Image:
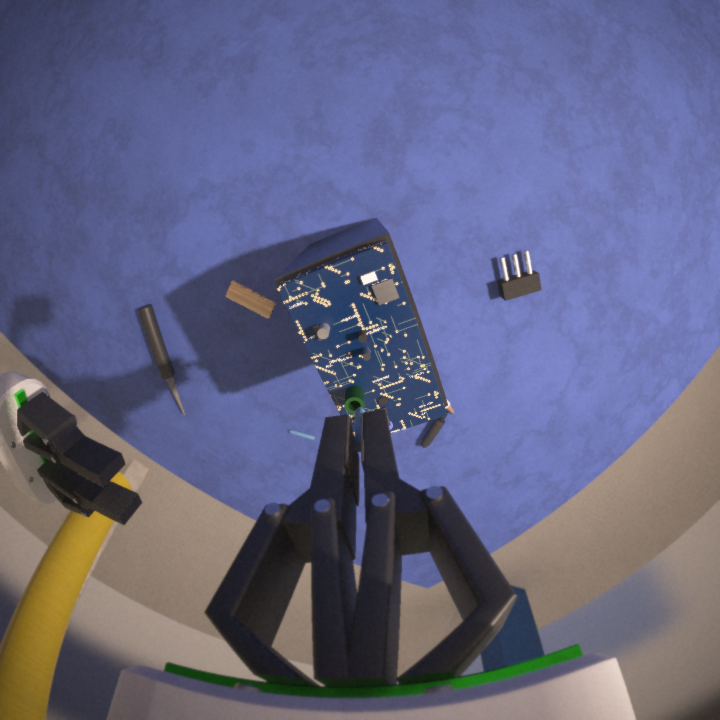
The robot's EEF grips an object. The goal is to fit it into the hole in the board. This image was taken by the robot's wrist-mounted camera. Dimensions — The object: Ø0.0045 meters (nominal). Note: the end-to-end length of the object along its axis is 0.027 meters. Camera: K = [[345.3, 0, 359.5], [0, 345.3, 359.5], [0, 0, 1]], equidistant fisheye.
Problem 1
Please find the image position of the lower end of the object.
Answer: [359, 408]
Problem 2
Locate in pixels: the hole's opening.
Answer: [354, 405]
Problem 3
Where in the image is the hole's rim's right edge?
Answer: [360, 405]
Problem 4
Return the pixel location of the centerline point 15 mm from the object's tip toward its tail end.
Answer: [359, 428]
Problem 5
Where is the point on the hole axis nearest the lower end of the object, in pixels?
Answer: [354, 415]
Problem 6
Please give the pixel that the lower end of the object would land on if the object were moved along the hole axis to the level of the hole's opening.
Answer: [359, 399]
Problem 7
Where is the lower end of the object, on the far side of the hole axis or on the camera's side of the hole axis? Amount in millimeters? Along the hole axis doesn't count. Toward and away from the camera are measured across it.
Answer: 3.9 mm to the camera's side
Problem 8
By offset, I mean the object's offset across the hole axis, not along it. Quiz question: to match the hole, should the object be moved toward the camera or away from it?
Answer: Away from it
